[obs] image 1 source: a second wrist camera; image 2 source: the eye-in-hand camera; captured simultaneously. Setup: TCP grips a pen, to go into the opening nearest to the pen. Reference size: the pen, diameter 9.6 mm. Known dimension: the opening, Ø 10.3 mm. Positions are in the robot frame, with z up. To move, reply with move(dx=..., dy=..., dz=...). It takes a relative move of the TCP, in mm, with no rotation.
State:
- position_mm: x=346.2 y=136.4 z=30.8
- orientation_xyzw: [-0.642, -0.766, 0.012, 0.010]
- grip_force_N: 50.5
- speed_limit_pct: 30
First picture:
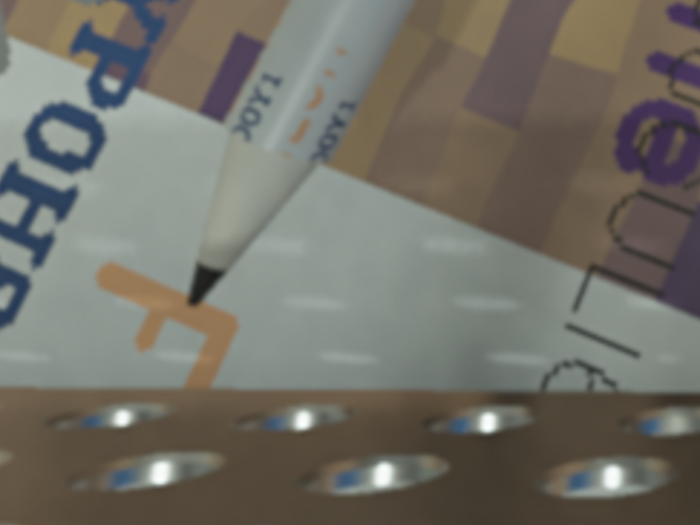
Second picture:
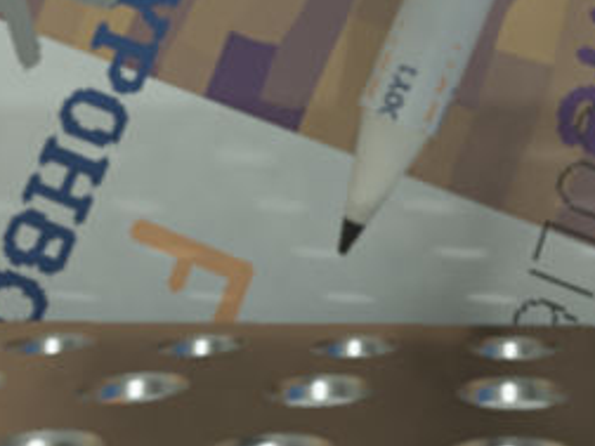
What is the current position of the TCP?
x=346.2 y=136.4 z=30.8
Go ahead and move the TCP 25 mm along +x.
move(dx=25.0, dy=0.0, dz=0.0)
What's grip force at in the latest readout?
50.5 N
